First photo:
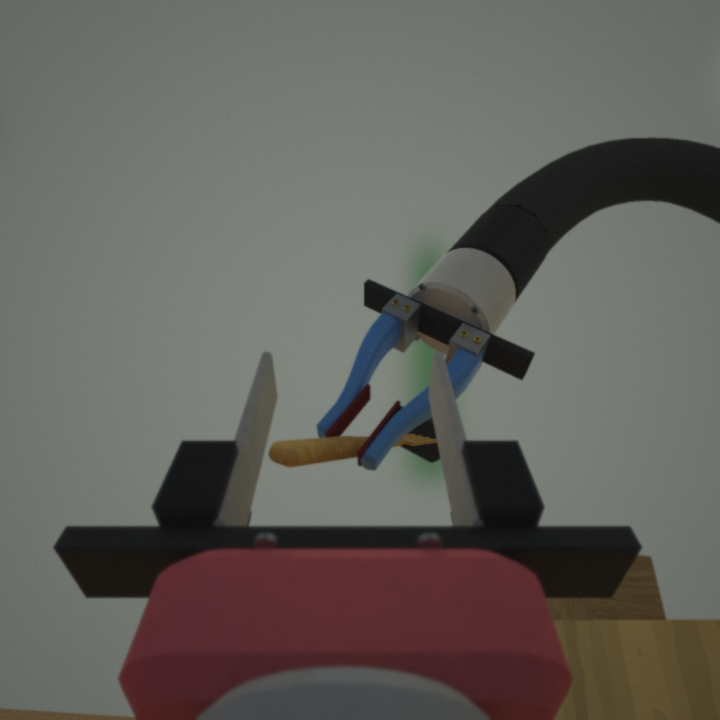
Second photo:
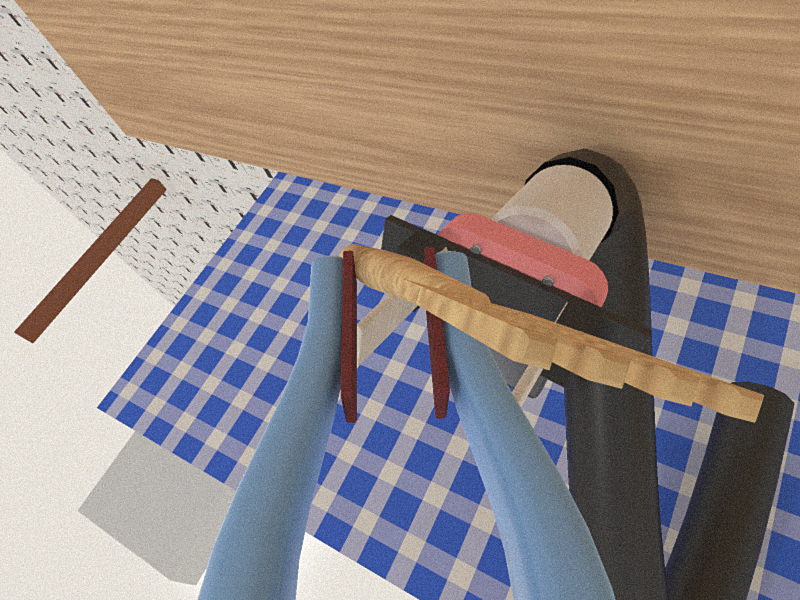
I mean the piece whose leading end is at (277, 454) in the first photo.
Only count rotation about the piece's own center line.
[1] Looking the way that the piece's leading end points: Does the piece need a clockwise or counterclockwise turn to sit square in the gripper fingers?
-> Counterclockwise
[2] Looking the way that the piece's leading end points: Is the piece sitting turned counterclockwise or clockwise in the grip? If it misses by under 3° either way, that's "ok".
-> Clockwise
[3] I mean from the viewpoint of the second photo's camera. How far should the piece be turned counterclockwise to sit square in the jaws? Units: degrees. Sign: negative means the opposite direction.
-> 18
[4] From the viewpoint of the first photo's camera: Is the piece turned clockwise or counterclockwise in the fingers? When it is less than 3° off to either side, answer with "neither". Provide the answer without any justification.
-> Counterclockwise
